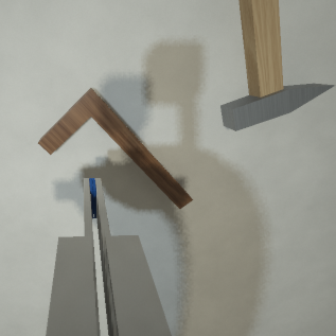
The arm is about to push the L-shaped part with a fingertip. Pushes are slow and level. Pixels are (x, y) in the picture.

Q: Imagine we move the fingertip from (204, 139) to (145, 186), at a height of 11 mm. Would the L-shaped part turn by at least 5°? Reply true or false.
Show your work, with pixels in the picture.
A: In the picture, it goes mostly left.
The center of mass is at (119, 146).
The push's line passes below the center of mass.
Pushing left, below the center of mass, turns it clockwise.
Answer: true
